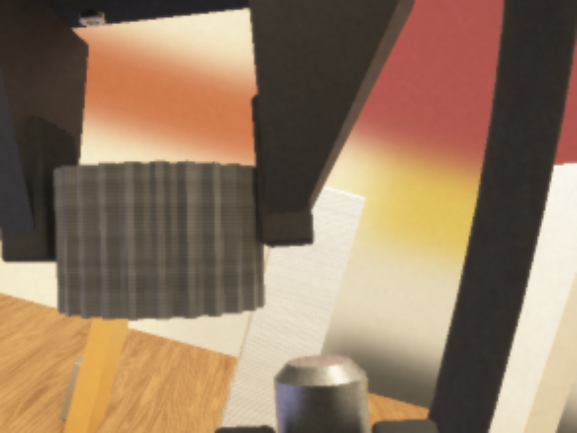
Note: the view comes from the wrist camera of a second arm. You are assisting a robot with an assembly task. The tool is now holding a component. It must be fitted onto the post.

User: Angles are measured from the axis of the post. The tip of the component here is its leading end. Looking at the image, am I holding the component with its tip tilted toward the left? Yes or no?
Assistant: Yes

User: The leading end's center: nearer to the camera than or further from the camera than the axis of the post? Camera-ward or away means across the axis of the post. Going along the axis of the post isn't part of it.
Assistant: further

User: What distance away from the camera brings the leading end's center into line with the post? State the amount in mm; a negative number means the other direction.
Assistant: -23.4

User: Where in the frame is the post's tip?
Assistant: x=318, y=361

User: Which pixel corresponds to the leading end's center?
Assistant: x=163, y=306

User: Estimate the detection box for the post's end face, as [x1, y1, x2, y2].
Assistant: [287, 355, 350, 367]

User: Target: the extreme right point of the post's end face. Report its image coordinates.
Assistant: x=350, y=358

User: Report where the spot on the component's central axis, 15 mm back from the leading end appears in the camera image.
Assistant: x=161, y=213

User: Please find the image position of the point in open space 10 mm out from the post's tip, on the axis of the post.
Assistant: x=313, y=283

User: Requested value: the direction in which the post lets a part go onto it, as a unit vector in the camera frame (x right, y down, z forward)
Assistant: [0.07, 1.00, 0.04]

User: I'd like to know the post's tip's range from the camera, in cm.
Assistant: 8.6 cm

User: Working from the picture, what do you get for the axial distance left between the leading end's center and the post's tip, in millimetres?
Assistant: 6.2

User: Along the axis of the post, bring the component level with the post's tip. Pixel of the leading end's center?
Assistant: x=165, y=344
